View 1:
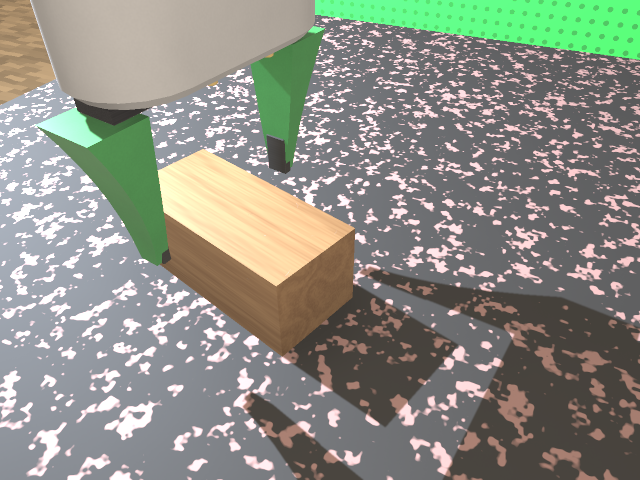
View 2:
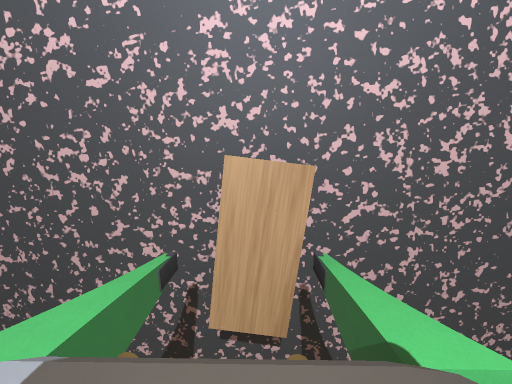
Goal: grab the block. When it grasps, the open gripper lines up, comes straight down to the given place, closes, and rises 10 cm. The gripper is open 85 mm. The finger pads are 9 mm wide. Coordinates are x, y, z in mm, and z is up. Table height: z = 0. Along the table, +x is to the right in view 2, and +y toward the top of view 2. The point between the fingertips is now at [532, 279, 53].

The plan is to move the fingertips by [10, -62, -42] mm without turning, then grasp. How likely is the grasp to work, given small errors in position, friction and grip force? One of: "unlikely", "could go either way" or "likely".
could go either way
